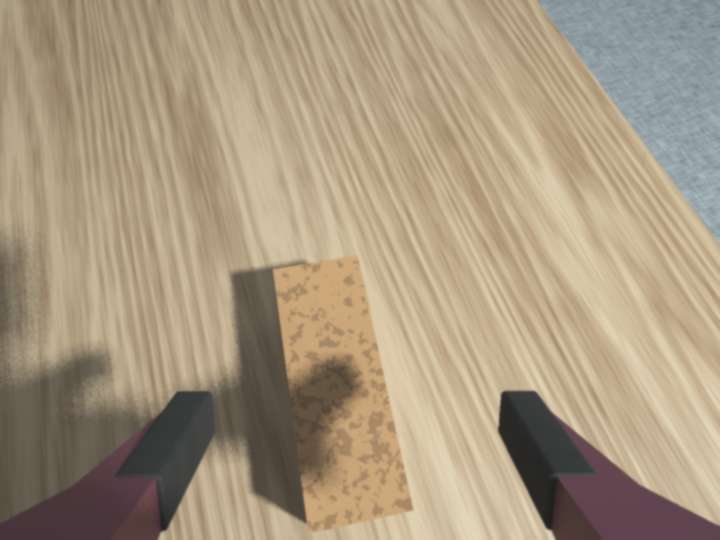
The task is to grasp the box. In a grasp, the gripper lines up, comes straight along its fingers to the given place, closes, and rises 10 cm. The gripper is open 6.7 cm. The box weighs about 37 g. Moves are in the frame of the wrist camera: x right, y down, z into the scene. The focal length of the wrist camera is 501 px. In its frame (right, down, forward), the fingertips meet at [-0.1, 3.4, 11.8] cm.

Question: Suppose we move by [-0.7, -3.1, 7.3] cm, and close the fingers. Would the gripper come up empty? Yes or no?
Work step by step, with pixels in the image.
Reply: Open fingertips: [251, 275] and [427, 275]
Their height above the table: 5.6 cm
Way in: clear.
Between the pads: nothing. They close 1.4 cm short of it.
Answer: Yes

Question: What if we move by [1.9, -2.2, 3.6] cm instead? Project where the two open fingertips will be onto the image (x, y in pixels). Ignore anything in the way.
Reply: [308, 309] and [526, 309]

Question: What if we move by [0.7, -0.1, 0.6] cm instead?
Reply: [249, 402] and [519, 401]

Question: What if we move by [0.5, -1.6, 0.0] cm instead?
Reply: [233, 345] and [517, 345]
